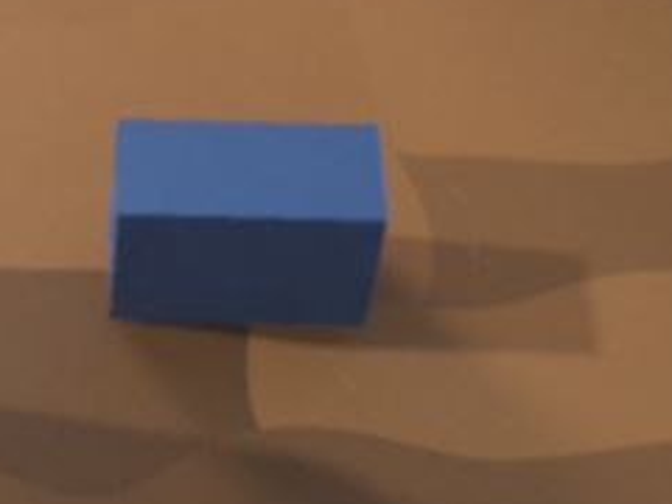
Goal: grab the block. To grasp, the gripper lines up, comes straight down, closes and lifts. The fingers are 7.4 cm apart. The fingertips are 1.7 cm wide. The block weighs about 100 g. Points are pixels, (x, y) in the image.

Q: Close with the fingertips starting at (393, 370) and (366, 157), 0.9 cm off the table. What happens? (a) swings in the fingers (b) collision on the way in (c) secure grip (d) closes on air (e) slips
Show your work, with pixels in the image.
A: Way in: clear.
The fingers overlap it by 3.8 cm from their tips.
Width at the pads: 3.2 cm
Once gripped, the pads press on it head-on.
Weight: about 100 g
Center of mass: (241, 222), 3.5 cm horizontally from the middle of where it's gripped
The pads can hold that.
Answer: c
